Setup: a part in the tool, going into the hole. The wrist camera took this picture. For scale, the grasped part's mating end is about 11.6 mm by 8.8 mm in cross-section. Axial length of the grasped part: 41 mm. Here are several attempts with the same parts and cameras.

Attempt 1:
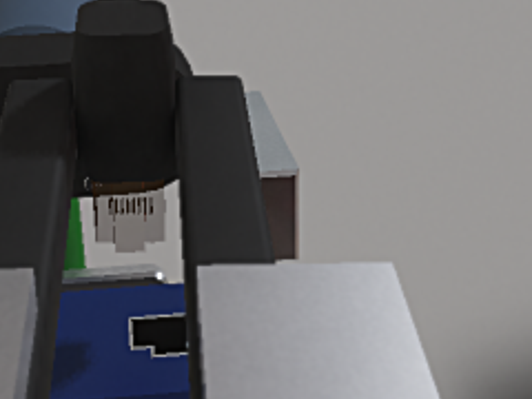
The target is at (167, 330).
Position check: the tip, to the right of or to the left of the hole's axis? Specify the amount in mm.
5.4 mm left
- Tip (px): (130, 229)

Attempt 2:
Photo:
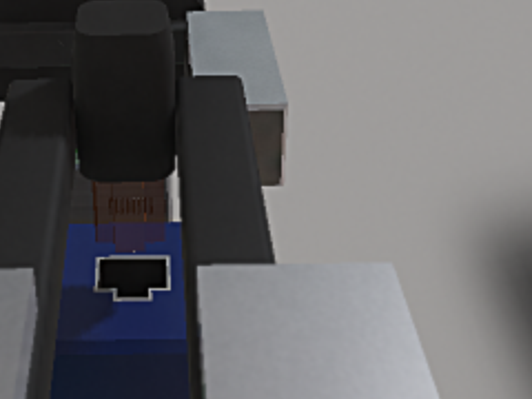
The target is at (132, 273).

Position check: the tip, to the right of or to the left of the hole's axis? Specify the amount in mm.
0.0 mm
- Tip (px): (130, 229)

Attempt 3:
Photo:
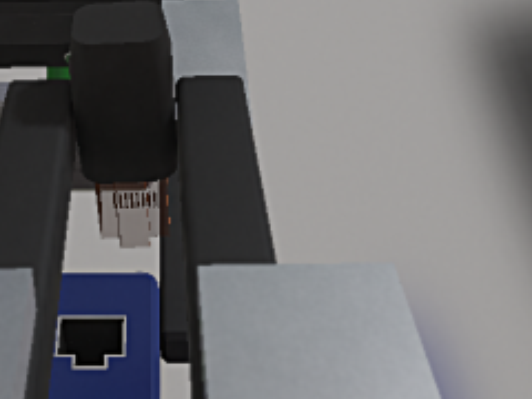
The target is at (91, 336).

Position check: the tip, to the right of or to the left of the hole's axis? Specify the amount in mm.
9.8 mm right
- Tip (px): (135, 223)

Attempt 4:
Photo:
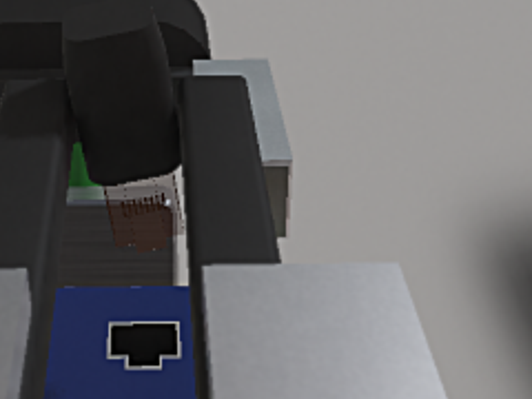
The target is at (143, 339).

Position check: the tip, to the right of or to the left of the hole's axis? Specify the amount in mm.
1.4 mm right
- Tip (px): (148, 228)

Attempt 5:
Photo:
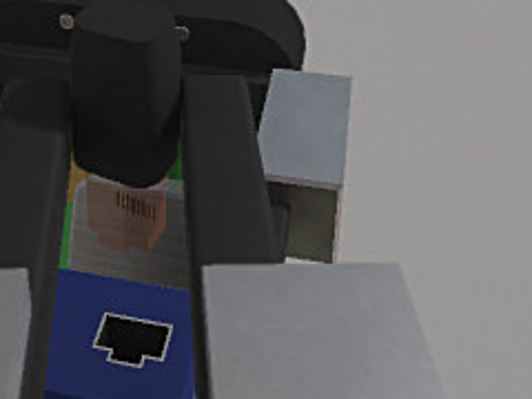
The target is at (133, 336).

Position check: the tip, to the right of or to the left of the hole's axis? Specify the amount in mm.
0.2 mm left
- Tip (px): (127, 228)

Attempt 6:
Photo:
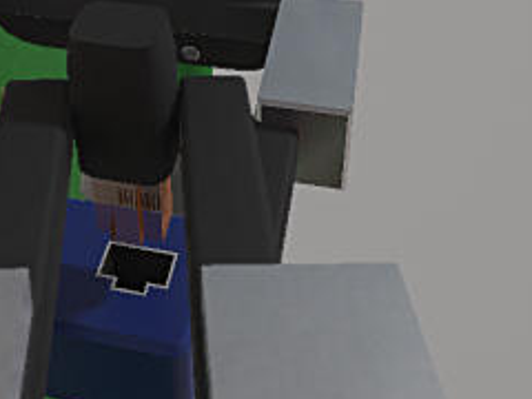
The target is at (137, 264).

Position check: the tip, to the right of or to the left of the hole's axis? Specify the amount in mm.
0.2 mm right
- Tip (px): (135, 222)

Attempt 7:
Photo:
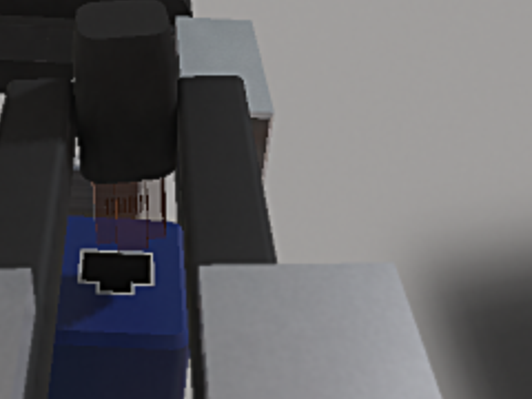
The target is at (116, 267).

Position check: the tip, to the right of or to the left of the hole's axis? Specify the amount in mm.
1.9 mm right
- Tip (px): (129, 228)

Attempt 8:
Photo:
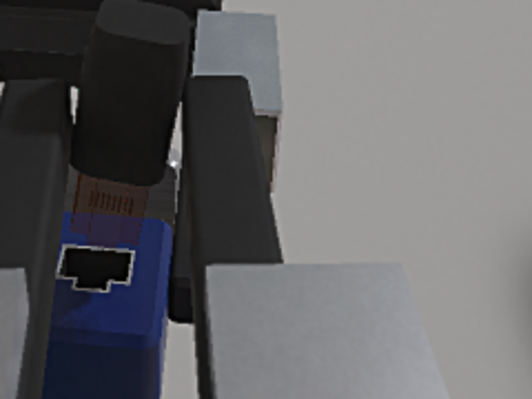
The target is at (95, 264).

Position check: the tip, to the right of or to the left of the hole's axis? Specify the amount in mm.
1.9 mm right
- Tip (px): (106, 225)
